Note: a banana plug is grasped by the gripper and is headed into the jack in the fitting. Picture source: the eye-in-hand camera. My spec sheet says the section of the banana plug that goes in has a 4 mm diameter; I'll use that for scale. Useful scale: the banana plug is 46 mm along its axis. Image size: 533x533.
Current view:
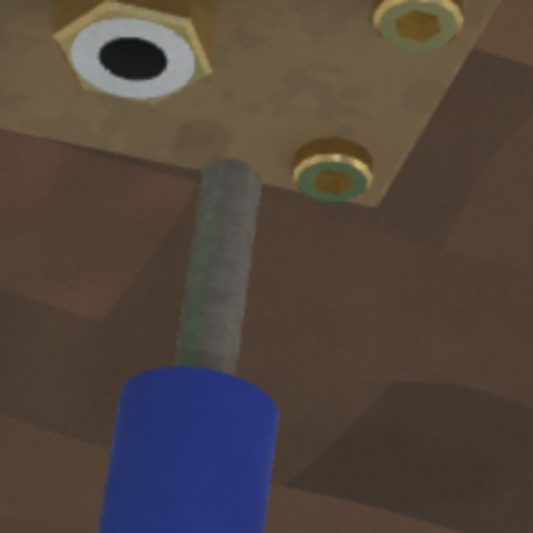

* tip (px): [233, 170]
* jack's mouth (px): [133, 58]
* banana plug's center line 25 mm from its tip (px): [185, 504]
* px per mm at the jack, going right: 15.0
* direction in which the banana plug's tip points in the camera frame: [0.10, -0.93, 0.36]
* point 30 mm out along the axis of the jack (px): [101, 459]
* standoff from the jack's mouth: 7 mm
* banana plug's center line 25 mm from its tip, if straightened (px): [214, 506]
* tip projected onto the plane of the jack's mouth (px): [237, 89]
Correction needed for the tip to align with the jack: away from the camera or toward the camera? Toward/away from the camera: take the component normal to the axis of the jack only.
toward
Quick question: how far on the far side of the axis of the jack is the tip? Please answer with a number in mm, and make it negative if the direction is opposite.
2
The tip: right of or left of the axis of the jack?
right
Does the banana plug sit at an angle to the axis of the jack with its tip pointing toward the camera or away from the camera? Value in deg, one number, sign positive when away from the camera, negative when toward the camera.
-1
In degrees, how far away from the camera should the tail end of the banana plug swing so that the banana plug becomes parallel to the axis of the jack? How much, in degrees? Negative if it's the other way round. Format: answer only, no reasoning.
-1
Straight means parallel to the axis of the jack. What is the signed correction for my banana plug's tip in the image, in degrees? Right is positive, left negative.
-4°
